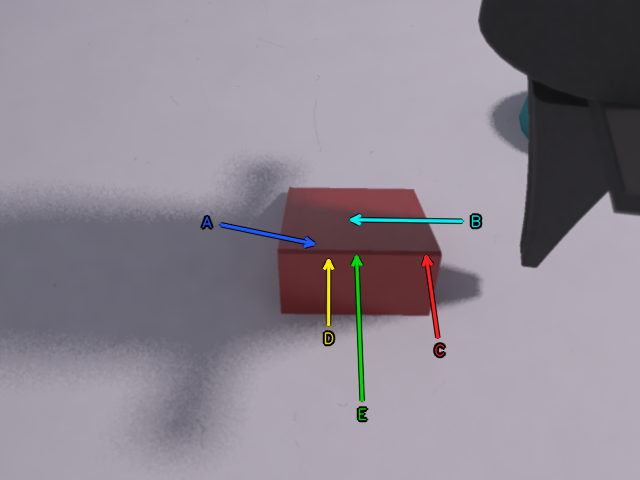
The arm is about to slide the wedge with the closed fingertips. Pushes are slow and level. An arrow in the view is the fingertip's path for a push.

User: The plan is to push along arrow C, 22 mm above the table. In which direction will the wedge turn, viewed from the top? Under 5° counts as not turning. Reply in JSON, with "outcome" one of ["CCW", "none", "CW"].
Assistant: {"outcome": "CCW"}
